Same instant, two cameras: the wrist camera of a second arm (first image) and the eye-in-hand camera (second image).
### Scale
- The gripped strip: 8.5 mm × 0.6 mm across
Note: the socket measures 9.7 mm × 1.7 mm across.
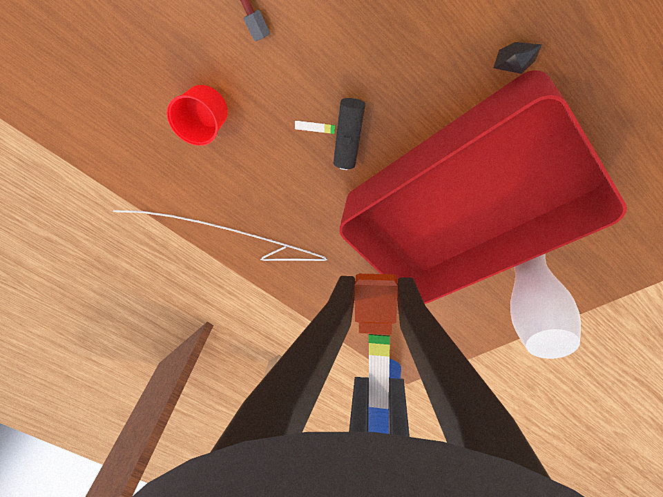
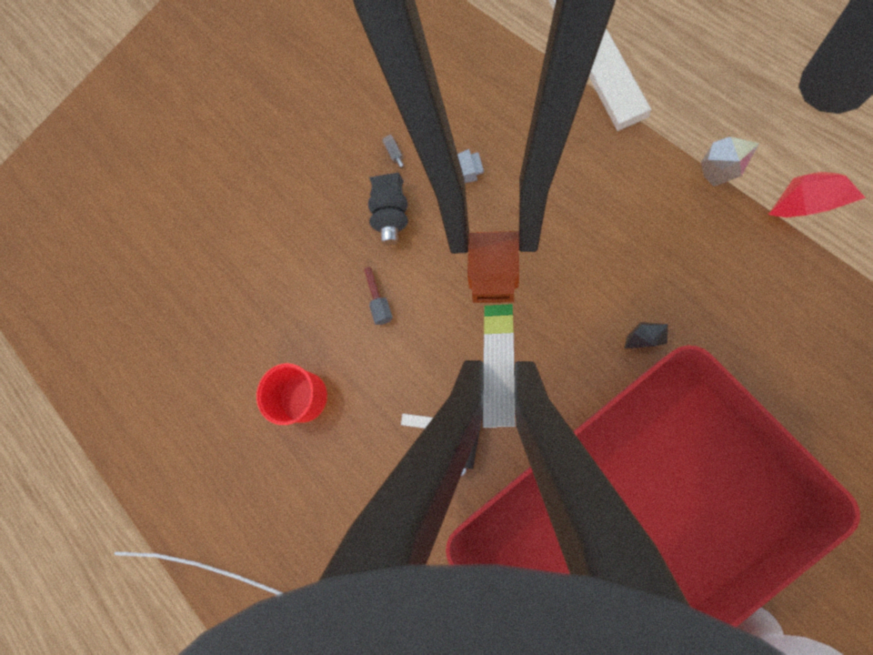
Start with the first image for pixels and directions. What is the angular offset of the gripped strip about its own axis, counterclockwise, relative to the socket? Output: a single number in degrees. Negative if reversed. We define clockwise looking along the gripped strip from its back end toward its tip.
5
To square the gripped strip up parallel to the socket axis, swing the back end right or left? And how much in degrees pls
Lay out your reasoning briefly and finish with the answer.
Tip at (379, 335)
30 mm back along its center line: (378, 392)
If it were straight, that would be at (377, 392)
The difference has a component of 0.8 px right
At about 2.33 px/mm, that's 0.8 / 2.33 = 0.3 mm
Its back end leans asin(0.3 / 30) = 1° that way, so its tip points left
Final answer: left, 1°
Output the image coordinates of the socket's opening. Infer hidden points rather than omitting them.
(375, 330)
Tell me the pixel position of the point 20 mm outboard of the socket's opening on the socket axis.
(374, 370)
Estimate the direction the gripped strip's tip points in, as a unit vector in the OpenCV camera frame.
[-0.04, -0.92, -0.40]
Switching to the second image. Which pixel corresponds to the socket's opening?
(493, 298)
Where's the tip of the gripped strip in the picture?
(498, 305)
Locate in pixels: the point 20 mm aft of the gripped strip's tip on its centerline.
(498, 364)
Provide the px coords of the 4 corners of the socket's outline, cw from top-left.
(477, 297), (509, 296), (509, 299), (477, 300)
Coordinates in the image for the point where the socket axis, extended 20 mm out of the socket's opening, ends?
(492, 357)
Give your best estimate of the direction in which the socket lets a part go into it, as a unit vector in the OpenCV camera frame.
[0.06, -0.87, 0.49]
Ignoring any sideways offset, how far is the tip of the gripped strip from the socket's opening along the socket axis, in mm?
2.4 mm
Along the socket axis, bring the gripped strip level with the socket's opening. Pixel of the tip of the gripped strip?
(498, 298)
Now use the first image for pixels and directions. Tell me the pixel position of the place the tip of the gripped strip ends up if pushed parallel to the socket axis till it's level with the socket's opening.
(379, 330)
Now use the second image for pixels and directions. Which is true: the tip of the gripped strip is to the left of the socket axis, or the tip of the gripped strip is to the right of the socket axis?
right
